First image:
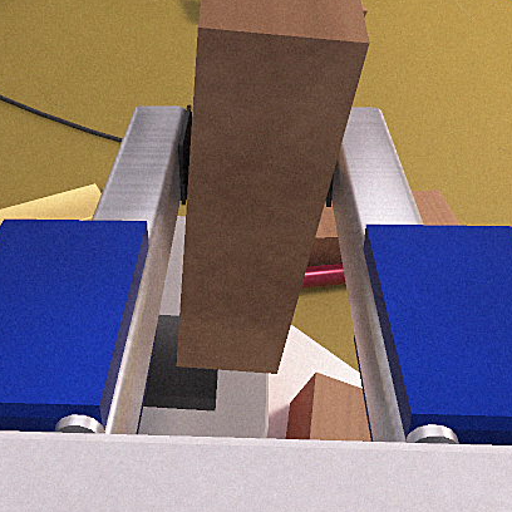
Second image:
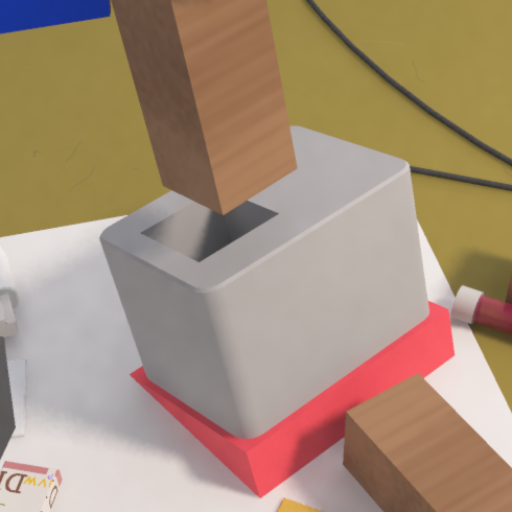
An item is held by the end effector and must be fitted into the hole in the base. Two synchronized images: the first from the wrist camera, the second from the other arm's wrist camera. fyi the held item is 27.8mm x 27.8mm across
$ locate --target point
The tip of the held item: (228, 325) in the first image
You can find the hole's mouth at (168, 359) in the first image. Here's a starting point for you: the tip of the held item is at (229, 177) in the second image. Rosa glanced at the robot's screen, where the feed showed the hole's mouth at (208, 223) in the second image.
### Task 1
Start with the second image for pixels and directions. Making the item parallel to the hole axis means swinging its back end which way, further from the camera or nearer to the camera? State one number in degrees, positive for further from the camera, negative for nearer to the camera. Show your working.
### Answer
Tip at (229, 177)
50 mm back along its center line: (190, 8)
If it were straight, that would be at (186, 4)
The difference has a component of 3.7 px nearer to the camera
At about 1.27 px/mm, that's 3.7 / 1.27 = 2.9 mm
Its back end leans asin(2.9 / 50) = 3° that way, so its tip points further from the camera
Final answer: 3
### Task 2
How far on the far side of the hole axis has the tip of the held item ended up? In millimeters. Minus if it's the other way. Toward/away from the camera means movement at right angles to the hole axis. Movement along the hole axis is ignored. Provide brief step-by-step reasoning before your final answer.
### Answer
The second image: tip at (229, 177), hole at (208, 223)
The first image: tip at (228, 325), hole at (168, 359)
Let g be the gap along the axis, d the offset away from the second image's camera, and s the offset to the right in the second image
s ≈ 9.4 mm
In the second image it looks 11.0 mm out along the axis: 0.88 g + 0.47 d - 0.01 s = 11.0
In the first image it looks 18.0 mm across the axis (right is positive): -0.76 d + 0.65 s = 18.0
Solving: g = 21.0 mm, d = -15.6 mm
Final answer: -15.6
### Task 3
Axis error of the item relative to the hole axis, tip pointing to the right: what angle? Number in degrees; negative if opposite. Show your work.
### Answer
Tip at (229, 177)
50 mm back along its center line: (190, 8)
If it were straight, that would be at (186, 4)
The difference has a component of 2.8 px to the right
At about 3.9 px/mm, that's 2.8 / 3.9 = 0.7 mm
Its back end leans asin(0.7 / 50) = 1° that way, so its tip points to the left
Final answer: -1
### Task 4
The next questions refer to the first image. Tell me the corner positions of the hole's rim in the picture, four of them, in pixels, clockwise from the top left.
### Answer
(126, 312), (221, 318), (215, 411), (108, 404)
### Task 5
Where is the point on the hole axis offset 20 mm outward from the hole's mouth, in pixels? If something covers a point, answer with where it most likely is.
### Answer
(165, 323)
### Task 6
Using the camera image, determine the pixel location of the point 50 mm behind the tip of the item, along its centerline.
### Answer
(246, 213)
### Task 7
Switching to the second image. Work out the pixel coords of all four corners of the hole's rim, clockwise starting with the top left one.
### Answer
(139, 233), (217, 188), (279, 213), (198, 262)
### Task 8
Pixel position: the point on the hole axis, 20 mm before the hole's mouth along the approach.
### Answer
(192, 165)
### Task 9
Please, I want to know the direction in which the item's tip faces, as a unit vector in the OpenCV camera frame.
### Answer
[0.19, 0.73, 0.66]
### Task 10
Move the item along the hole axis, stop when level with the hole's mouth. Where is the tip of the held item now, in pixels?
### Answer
(245, 240)
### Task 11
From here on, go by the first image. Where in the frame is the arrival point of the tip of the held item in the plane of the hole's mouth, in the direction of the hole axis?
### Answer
(226, 362)
